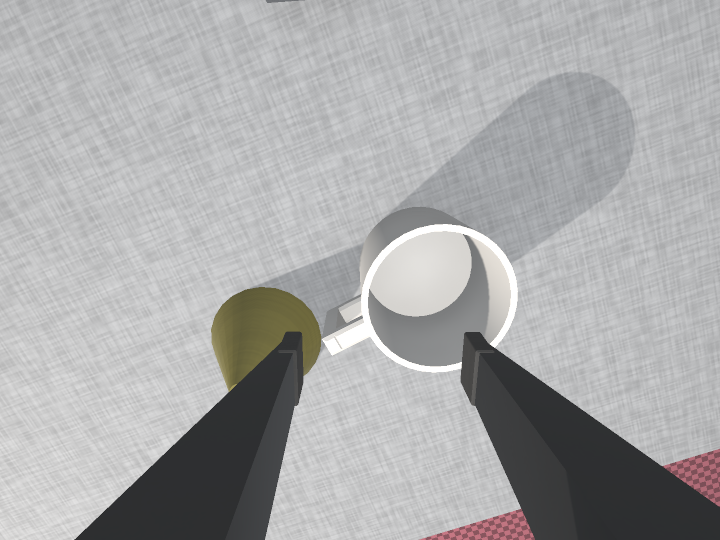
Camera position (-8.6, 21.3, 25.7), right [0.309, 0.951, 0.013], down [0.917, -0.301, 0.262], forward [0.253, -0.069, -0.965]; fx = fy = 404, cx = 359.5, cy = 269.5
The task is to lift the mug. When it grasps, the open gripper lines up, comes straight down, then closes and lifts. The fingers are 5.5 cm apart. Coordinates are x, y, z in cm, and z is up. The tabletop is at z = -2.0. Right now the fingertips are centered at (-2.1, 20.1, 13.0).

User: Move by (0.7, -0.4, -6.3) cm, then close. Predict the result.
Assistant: The fingers miss it, and close on air.

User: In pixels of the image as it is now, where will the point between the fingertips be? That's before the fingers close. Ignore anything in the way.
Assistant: (370, 312)

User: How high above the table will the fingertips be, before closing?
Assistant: 8.7 cm

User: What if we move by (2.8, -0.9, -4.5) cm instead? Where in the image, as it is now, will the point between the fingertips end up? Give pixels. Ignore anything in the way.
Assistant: (375, 369)

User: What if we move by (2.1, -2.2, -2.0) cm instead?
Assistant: (343, 394)

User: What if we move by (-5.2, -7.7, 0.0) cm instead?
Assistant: (111, 288)

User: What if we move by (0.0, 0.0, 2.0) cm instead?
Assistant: (387, 389)

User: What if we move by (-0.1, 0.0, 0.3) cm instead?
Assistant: (382, 358)

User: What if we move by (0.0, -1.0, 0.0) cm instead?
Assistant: (356, 365)

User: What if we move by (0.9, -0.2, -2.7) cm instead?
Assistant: (379, 345)

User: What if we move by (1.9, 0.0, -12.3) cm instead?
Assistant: (378, 292)
